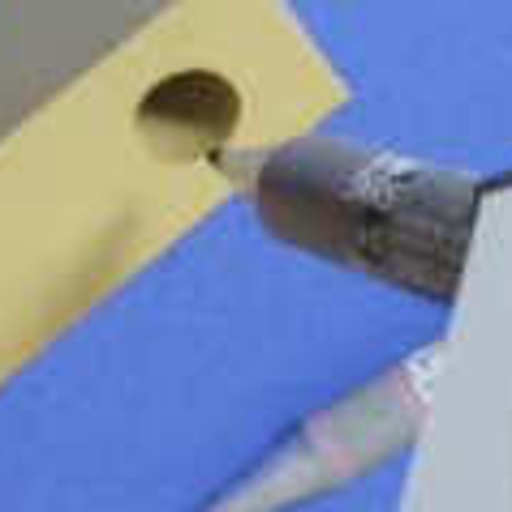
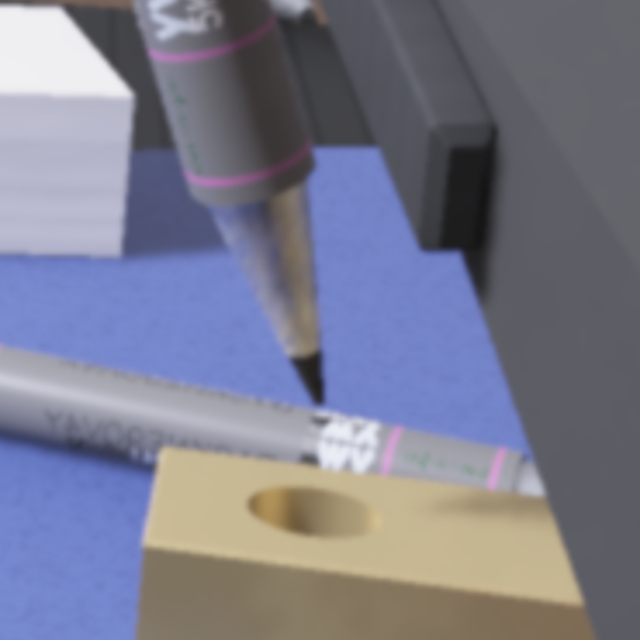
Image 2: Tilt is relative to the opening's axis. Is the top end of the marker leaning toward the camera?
Yes
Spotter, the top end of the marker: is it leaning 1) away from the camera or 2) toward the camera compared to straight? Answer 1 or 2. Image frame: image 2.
2
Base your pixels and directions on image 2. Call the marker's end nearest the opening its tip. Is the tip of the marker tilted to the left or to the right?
The tip is tilted to the right.
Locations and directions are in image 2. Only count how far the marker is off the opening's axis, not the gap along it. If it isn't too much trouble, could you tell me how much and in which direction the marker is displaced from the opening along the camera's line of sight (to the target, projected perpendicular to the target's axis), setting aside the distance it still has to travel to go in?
1.1 mm toward the camera
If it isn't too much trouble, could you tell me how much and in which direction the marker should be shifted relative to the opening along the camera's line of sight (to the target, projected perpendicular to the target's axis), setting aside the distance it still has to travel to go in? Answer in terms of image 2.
1.1 mm away from the camera
